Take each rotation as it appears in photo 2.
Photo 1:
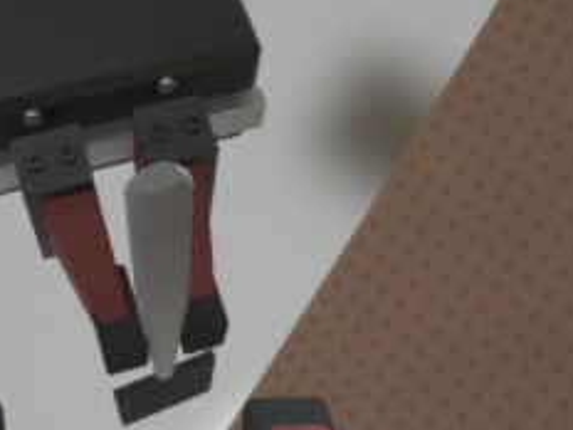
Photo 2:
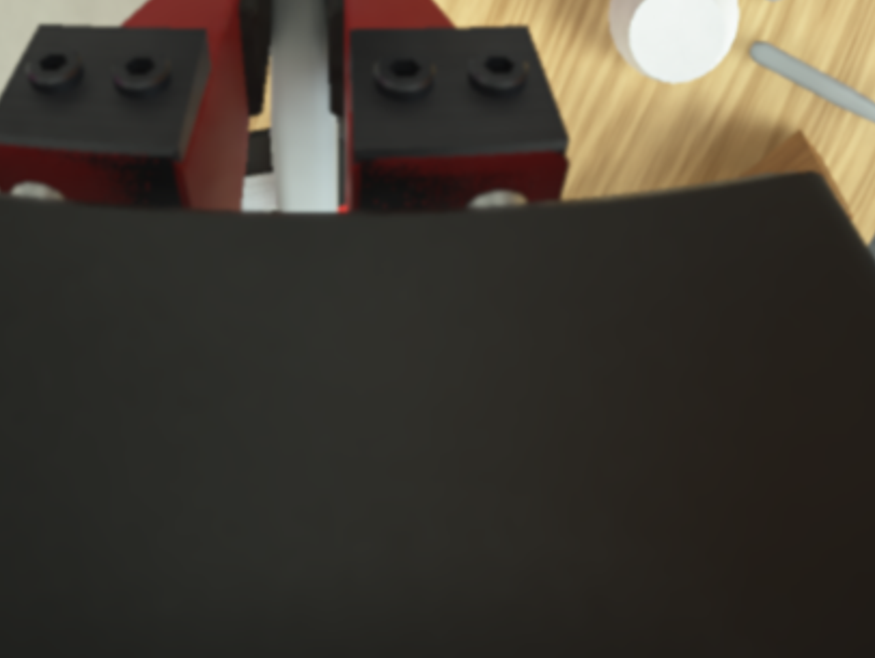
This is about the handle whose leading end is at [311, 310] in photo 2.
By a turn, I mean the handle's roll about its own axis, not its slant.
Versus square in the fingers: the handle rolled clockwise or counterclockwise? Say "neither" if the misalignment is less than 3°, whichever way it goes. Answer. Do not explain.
Clockwise
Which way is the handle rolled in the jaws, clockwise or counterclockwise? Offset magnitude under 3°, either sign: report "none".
Clockwise
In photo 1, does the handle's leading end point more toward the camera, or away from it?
Toward
